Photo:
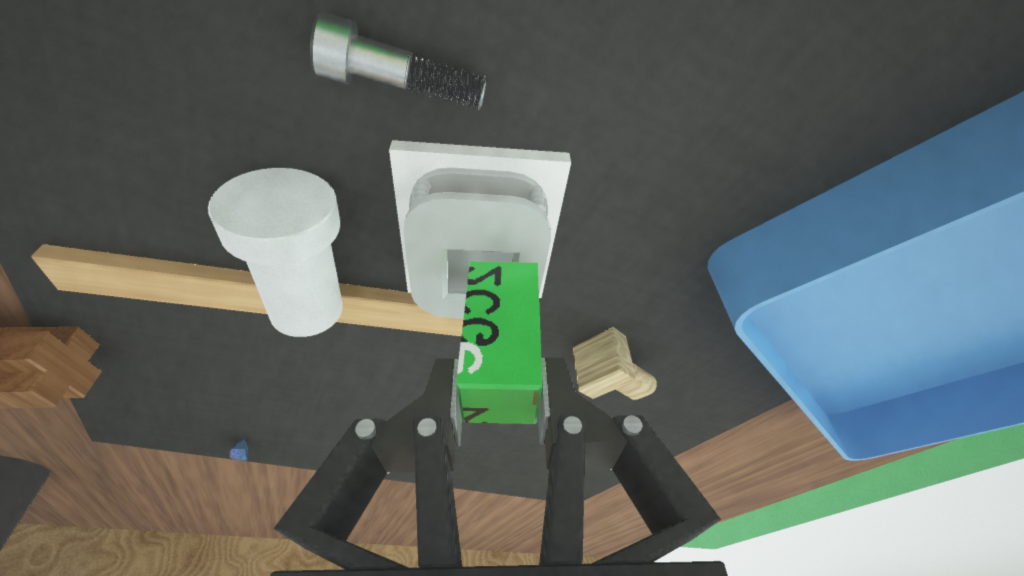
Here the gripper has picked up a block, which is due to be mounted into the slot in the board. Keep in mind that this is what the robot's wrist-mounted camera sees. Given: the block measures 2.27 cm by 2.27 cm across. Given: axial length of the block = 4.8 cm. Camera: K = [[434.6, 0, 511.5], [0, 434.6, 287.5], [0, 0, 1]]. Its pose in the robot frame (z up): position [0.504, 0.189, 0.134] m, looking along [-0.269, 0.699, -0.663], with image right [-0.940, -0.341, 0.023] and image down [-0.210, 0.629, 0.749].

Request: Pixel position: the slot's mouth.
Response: [479, 277]
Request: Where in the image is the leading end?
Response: [503, 282]
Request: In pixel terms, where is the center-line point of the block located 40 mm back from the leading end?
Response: [500, 383]
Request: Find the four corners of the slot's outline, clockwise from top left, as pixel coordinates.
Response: [446, 252], [513, 256], [508, 299], [447, 296]
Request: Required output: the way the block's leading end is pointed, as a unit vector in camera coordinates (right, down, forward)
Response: [0.01, -0.75, 0.67]
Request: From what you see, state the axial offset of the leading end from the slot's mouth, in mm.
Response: 7.0 mm
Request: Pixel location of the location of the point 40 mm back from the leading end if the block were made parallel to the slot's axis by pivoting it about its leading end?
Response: [505, 383]
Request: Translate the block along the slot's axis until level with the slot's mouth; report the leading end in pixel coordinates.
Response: [503, 268]
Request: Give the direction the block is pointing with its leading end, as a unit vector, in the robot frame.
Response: [-0.04, -0.01, -1.00]
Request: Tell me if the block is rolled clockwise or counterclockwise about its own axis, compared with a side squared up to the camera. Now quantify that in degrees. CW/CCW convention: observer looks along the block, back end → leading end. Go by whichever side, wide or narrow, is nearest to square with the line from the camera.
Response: Counterclockwise, 1°
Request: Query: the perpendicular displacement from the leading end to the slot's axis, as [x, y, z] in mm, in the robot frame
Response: [7.0, 7.4, 0.0]
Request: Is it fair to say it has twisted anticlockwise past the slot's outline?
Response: Yes
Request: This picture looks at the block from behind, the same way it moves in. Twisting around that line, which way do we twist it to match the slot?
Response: Clockwise.
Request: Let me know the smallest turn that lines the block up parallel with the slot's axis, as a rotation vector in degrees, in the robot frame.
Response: [1, -2, 0]
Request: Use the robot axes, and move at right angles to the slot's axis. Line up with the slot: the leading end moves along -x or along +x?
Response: +x
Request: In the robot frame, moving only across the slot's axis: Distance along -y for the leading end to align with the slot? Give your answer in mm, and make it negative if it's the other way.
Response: -7.4
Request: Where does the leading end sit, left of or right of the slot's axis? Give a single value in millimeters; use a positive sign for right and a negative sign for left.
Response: 8.9
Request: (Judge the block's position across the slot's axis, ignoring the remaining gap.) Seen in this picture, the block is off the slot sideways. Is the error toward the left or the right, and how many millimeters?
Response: Toward the right, 8.9 mm
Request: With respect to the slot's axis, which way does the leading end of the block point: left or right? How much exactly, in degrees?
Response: Right, 2°
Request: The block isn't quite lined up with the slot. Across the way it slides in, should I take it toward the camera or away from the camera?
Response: away
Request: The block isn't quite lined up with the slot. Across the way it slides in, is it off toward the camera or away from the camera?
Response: toward
